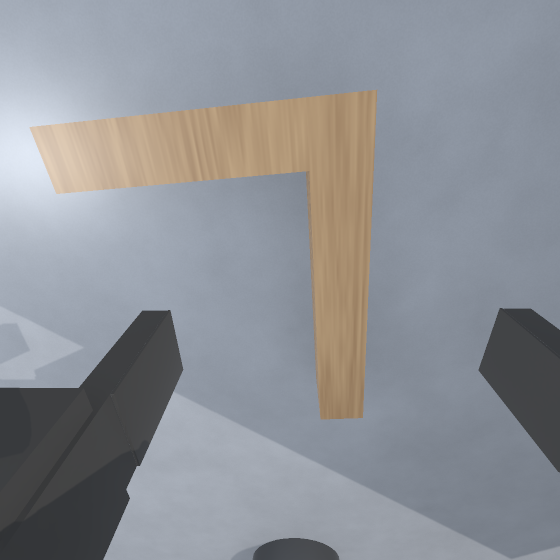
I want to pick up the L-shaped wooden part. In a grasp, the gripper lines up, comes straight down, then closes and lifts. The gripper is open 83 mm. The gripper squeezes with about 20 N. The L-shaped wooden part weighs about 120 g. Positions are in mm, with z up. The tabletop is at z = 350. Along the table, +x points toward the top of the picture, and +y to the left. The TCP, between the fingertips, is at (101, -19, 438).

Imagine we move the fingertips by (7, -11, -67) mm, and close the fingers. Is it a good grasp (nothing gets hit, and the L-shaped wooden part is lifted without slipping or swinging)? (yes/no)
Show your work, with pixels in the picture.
Open fingertips: (246, 238) and (430, 236)
Their height above the table: 21 mm
Way in: clear.
The fingers overlap it by 11 mm from their tips.
Width at the pads: 25 mm
Once gripped, the pads press on it head-on.
Weight: about 120 g
Center of mass: (284, 235), 24 mm horizontally from the middle of where it's gripped
The pads can hold that.
Answer: yes

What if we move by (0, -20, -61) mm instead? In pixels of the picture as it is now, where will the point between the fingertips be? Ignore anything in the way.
(359, 257)

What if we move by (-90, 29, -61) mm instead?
(256, 399)

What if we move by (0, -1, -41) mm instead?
(320, 275)

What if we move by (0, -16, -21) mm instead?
(372, 302)

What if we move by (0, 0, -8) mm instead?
(326, 324)

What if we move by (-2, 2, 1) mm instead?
(322, 348)

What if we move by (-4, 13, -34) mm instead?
(283, 292)
